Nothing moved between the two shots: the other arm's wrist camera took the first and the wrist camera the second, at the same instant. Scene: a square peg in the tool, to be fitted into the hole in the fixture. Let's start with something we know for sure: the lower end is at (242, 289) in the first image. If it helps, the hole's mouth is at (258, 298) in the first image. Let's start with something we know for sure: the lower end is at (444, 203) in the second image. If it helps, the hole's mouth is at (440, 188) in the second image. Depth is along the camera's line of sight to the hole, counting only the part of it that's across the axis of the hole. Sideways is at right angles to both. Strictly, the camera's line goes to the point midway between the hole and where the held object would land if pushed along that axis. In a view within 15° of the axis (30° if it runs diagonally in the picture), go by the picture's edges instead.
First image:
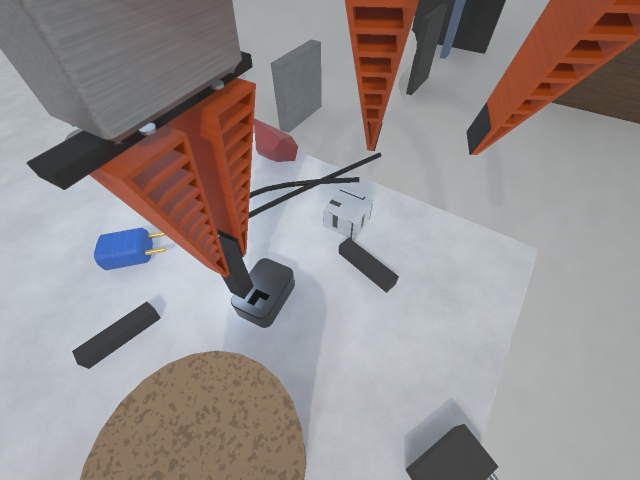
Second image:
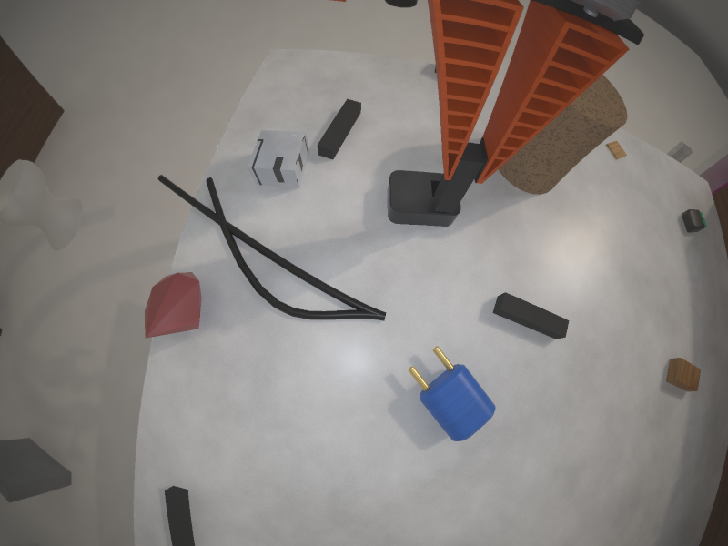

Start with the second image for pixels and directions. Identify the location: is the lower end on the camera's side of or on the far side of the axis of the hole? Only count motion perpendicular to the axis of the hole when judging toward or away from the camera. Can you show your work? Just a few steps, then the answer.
The second image: lower end at (444, 203), hole at (440, 188)
The first image: lower end at (242, 289), hole at (258, 298)
Let g be the gap along the axis, d the offset away from the second image's camera, and s the offset to the right in the second image
s ≈ 6.2 mm
In the second image it looks -7.5 mm out along the axis: 0.57 g + 0.82 d - 0.02 s = -7.5
In the first image it looks 11.5 mm out along the axis: 0.48 g - 0.86 d - 0.16 s = 11.5
Solving: g = 4.4 mm, d = -12.1 mm
Final answer: Camera's side

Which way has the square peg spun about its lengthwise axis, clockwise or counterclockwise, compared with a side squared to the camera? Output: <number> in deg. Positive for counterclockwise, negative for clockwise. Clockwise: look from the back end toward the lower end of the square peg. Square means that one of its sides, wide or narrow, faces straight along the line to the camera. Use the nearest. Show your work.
Across its lower end, its midline runs from (434, 202) to (453, 204)
Square to the camera, that would run from (435, 198) to (452, 207)
So it's rolled about 27° counterclockwise
Final answer: 27
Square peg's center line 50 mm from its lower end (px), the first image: (223, 251)
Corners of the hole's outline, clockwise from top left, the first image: (256, 288), (270, 295), (261, 309), (246, 302)
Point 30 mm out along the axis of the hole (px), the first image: (250, 279)
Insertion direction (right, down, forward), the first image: [0.03, 0.60, 0.80]
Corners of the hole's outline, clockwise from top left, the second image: (430, 180), (448, 181), (450, 197), (432, 196)
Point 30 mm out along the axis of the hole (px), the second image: (452, 163)
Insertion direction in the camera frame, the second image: [0.00, 0.28, 0.96]
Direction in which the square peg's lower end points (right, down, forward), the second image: [0.00, 0.28, 0.96]
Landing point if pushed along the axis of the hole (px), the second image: (442, 206)
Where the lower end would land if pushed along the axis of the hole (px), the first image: (243, 292)

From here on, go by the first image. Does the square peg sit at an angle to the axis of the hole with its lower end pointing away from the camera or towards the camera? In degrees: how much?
0 deg
